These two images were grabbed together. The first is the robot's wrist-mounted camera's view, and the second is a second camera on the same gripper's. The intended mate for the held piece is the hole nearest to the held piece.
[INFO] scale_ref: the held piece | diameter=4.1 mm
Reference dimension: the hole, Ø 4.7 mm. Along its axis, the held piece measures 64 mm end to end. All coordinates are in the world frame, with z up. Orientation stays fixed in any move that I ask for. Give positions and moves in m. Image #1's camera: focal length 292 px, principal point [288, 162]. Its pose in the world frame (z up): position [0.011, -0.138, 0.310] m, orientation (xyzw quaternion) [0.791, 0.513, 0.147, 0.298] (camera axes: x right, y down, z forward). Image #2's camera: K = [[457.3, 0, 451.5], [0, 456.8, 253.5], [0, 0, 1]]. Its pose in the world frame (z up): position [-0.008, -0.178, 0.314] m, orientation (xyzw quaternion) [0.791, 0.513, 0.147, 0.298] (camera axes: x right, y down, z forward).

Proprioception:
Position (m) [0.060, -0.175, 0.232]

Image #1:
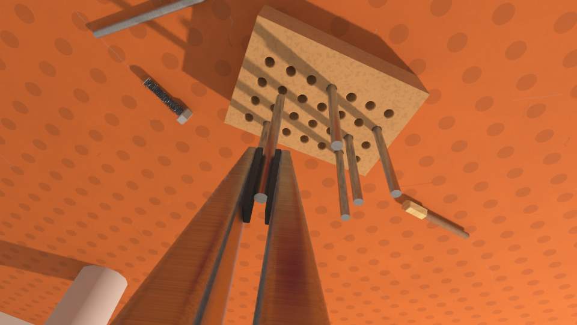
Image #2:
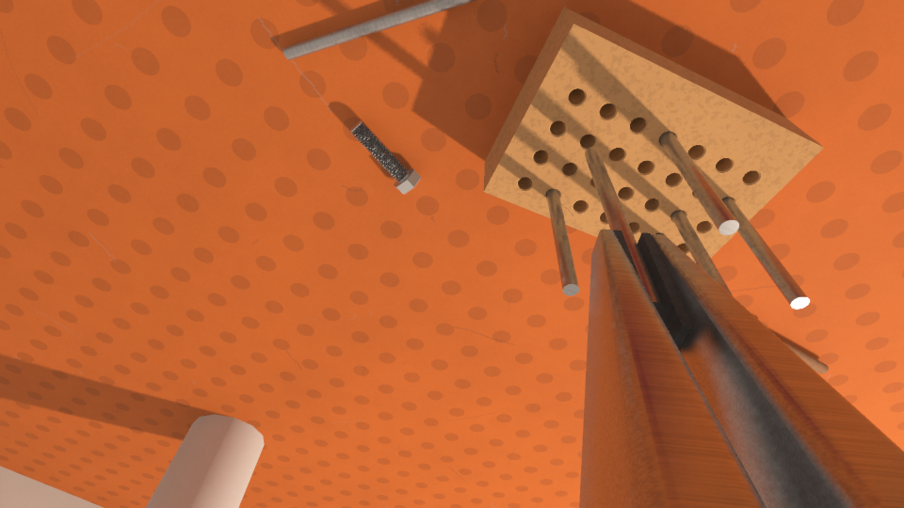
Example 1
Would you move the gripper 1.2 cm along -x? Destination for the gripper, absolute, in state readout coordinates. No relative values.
[0.048, -0.175, 0.232]
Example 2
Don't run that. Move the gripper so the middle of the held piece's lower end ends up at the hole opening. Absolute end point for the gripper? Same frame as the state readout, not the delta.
[0.060, -0.175, 0.224]
